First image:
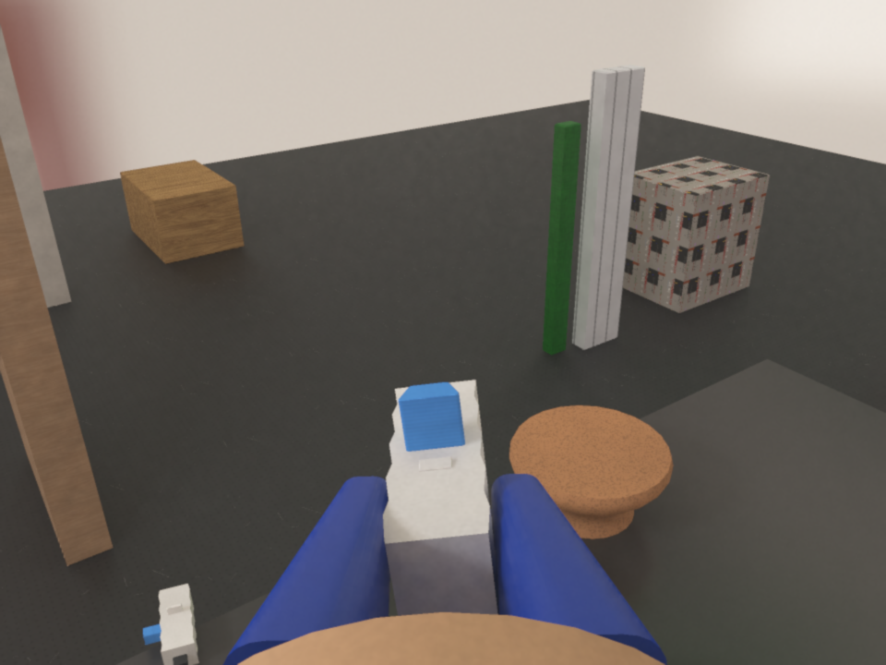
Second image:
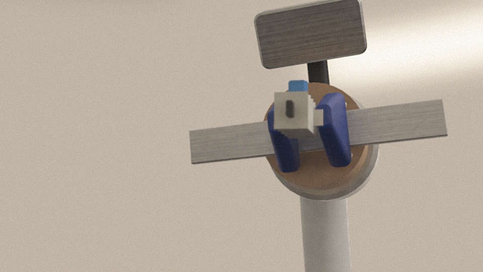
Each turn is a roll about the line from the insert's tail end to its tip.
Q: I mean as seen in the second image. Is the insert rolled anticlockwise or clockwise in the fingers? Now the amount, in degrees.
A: Clockwise, 6°
